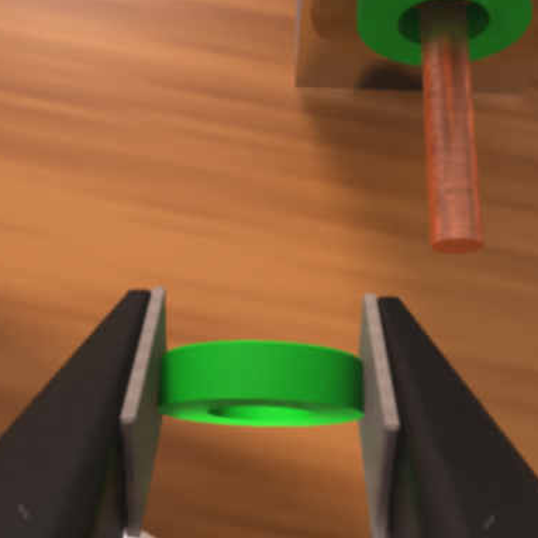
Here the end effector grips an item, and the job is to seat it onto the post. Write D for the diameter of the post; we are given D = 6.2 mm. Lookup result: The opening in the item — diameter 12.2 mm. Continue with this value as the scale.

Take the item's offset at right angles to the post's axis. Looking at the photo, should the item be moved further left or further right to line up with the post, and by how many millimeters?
Further right, 23 mm

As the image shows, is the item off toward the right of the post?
No

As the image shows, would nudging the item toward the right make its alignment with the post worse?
No
